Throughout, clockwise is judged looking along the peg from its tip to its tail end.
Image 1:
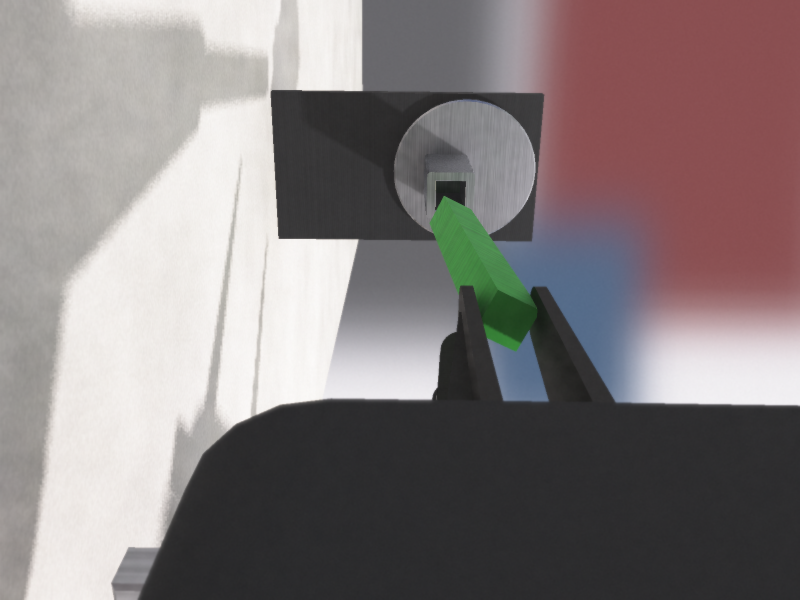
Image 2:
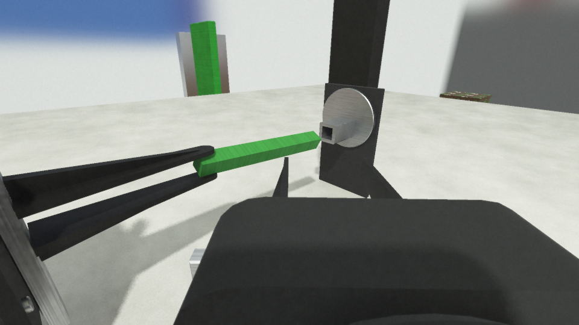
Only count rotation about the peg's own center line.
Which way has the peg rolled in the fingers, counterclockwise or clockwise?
counterclockwise
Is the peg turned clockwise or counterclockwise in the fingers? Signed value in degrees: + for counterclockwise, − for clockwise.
26
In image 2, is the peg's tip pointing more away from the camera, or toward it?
away
